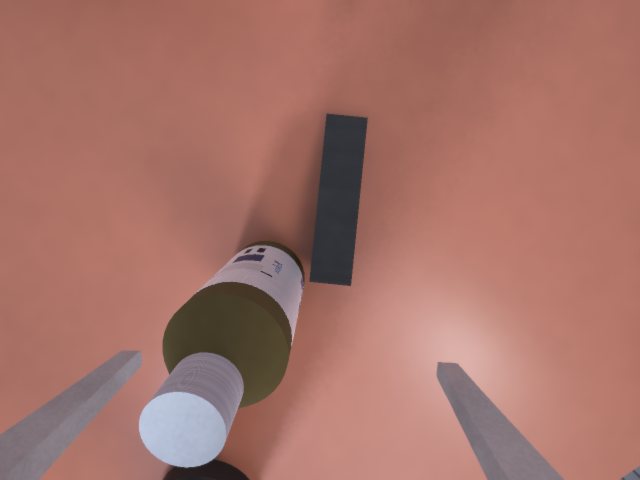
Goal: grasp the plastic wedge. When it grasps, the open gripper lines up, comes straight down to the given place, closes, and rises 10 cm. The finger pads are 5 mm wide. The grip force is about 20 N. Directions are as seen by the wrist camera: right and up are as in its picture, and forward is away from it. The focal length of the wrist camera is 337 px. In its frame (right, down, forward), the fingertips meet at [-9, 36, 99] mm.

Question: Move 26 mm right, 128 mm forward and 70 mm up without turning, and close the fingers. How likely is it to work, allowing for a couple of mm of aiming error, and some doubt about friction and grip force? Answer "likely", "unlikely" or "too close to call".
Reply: too close to call
